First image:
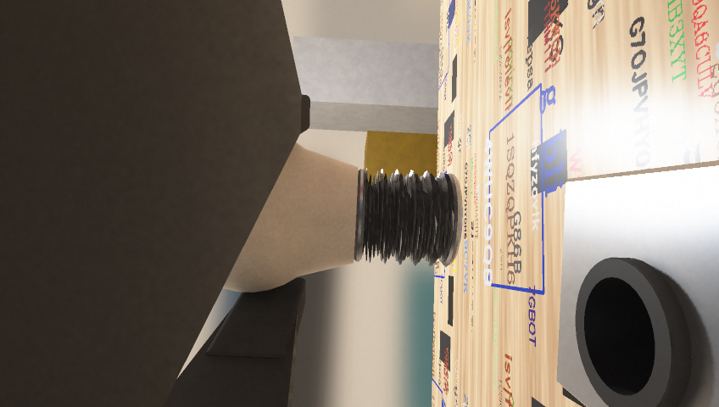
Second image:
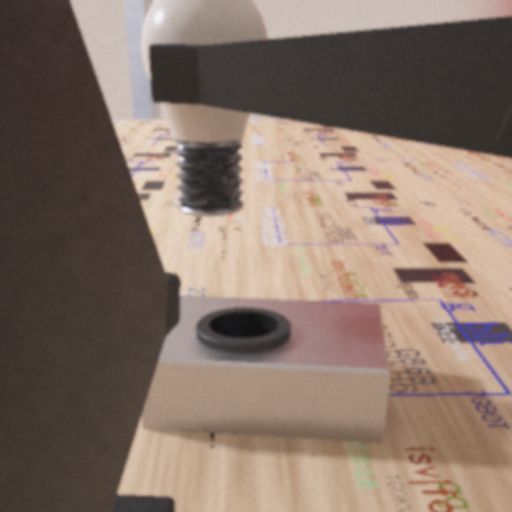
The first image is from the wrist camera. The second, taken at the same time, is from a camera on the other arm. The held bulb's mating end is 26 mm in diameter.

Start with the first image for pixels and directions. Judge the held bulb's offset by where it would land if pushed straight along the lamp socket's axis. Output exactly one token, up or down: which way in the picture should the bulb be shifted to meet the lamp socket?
down
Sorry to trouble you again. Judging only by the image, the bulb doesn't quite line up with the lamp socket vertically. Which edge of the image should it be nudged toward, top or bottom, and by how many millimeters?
Bottom, 27 mm
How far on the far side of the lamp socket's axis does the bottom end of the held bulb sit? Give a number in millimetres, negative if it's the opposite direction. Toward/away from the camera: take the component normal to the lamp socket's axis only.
12
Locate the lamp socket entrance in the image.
(614, 334)
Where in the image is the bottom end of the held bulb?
(451, 219)
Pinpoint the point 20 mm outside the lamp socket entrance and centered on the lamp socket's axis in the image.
(531, 330)
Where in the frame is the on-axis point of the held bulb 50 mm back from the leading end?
(266, 210)
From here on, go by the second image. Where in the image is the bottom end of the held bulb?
(210, 209)
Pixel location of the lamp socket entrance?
(243, 324)
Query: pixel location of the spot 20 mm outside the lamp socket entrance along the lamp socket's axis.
(243, 272)
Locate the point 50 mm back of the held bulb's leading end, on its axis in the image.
(206, 62)
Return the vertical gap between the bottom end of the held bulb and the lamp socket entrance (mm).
36 mm
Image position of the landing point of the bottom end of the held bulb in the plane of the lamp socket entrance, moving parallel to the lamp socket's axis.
(213, 299)
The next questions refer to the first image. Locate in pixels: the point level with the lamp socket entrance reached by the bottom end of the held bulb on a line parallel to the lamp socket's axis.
(583, 226)
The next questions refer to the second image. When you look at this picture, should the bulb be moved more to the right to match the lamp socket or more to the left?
right
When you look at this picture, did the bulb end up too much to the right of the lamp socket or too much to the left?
left
